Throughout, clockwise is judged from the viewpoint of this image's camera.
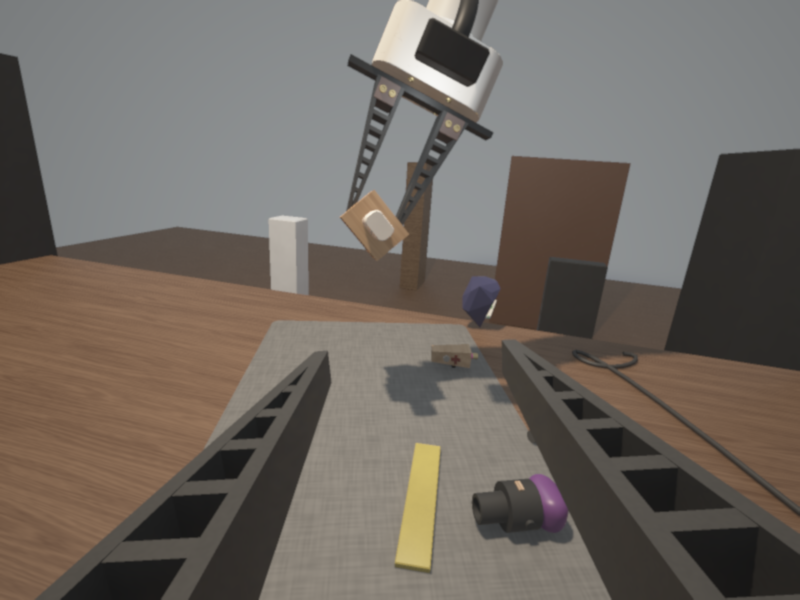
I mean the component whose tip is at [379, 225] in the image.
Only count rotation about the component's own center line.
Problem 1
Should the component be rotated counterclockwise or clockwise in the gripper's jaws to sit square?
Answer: Counterclockwise
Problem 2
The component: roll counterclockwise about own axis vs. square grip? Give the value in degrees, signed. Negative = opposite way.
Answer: -27.5
